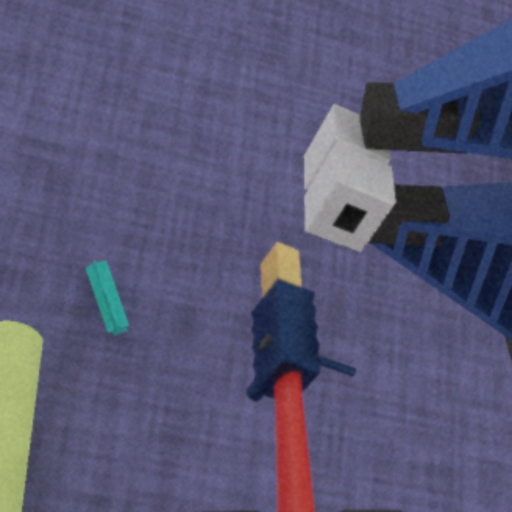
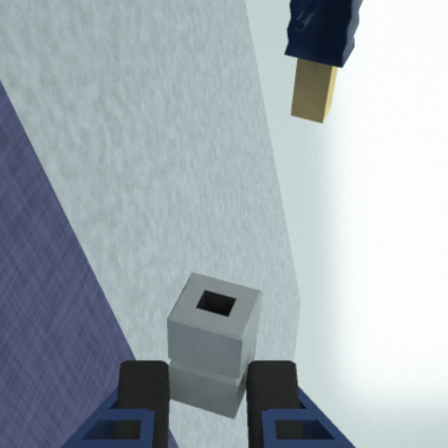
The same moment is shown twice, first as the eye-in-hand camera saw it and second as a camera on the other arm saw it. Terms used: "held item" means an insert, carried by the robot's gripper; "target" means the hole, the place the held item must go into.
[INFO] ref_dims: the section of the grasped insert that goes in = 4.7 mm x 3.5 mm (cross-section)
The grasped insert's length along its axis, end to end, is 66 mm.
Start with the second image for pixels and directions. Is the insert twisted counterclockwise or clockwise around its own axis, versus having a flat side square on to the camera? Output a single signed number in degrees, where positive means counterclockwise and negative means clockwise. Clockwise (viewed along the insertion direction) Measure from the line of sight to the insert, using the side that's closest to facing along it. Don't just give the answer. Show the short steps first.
Across its tip, its midline runs from (294, 109) to (326, 117)
Square to the camera, that would run from (293, 111) to (327, 115)
So it's rolled about 14° clockwise
Answer: -14
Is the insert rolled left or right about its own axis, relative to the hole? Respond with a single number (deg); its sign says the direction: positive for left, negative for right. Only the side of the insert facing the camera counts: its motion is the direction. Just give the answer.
5
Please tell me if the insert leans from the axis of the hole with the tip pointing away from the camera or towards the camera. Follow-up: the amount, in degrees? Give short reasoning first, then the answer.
If it were straight, the insert would be seen about 60° from end-on
It's seen about 57° from end-on
Its tail end leans 60 - 57 = 3° towards the camera, so its tip points away from the camera
Answer: 3 degrees away
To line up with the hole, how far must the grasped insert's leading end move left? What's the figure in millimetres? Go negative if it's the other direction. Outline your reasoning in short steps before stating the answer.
Tip at (310, 113), hole at (216, 303)
Gap along the axis ≈ 25.2 mm
Pushed straight in, it lands at (288, 247)
Its miss has a component of 65.5 px right
Scale that way ≈ 6.17 px/mm
Offset = 65.5 / 6.17 = 10.6 mm
Answer: 10.6
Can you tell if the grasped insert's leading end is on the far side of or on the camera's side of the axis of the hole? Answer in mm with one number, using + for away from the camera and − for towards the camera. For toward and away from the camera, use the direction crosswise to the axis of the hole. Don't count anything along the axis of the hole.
14.5
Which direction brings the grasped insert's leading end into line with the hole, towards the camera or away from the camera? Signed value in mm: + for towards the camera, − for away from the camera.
14.5
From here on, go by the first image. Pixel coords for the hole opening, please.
(349, 218)
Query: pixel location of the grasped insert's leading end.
(279, 256)
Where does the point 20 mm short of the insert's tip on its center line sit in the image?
(286, 363)
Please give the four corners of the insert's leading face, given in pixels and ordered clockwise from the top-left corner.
(276, 241), (298, 249), (282, 271), (260, 263)
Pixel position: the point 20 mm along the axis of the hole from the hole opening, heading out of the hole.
(355, 300)
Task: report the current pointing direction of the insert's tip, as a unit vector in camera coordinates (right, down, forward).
[-0.06, -0.81, 0.59]
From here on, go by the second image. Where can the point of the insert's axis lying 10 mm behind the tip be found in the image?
(320, 44)
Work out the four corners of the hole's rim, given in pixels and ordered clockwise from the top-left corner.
(204, 289), (236, 298), (228, 317), (195, 307)
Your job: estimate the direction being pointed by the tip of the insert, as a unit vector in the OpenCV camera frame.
[0.00, 0.62, 0.78]
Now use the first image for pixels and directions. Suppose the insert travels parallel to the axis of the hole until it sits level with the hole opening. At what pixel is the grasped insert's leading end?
(280, 149)
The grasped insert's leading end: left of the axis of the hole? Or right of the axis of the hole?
Left
